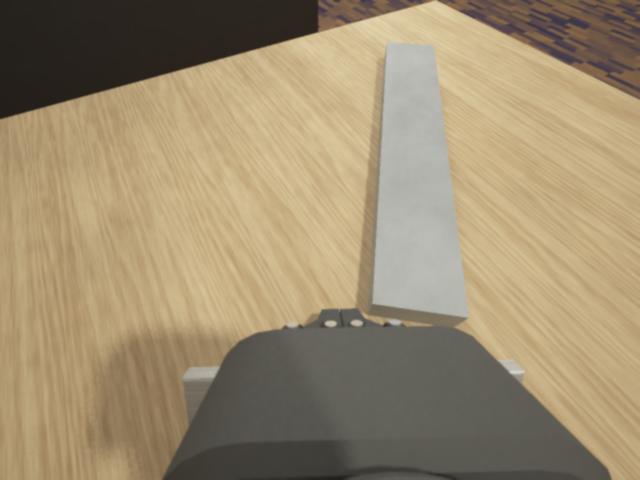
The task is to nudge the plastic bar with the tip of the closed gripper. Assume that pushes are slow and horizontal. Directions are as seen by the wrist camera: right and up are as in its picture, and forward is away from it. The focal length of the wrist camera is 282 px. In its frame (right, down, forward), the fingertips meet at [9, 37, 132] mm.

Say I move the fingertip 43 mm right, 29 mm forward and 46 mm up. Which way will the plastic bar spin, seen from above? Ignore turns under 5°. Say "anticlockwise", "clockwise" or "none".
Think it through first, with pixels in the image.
The push goes from [339, 319] to [411, 225].
In the image, it goes mostly up.
The center of mass is at [410, 141].
The push's line passes right of the center of mass.
Pushing up, right of the center of mass, turns it counterclockwise.
Answer: anticlockwise

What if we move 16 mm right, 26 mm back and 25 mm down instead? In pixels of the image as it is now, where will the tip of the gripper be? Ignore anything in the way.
[387, 406]

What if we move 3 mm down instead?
[339, 326]
